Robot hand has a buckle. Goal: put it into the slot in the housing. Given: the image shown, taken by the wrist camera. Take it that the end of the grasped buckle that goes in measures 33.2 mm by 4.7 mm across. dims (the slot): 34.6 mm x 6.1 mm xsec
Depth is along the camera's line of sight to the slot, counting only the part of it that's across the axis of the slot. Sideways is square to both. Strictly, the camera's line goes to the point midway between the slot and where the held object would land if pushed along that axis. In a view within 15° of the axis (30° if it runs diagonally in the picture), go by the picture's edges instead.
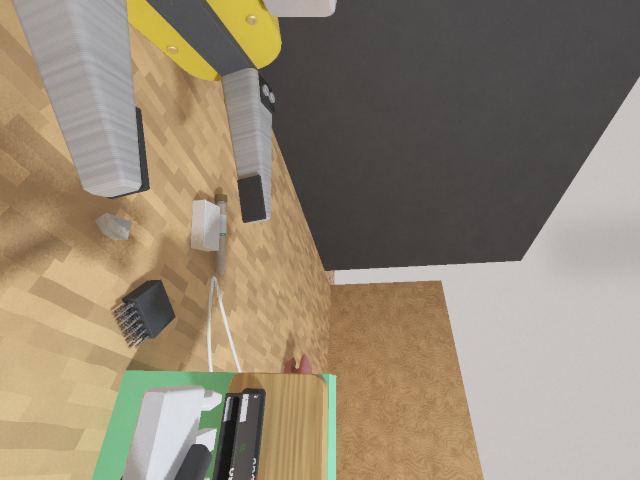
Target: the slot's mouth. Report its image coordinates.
[226, 443]
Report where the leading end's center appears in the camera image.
[209, 438]
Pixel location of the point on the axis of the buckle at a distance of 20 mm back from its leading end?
[183, 451]
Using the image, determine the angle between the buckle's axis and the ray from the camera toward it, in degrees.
24
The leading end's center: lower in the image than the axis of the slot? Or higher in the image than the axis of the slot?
higher
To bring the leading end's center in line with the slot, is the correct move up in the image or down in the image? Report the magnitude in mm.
3.4 mm down
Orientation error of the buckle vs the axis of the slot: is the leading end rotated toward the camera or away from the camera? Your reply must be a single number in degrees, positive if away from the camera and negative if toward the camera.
+7
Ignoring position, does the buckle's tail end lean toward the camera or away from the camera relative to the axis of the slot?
toward
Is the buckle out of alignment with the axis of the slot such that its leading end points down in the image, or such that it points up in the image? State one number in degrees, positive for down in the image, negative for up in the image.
-4
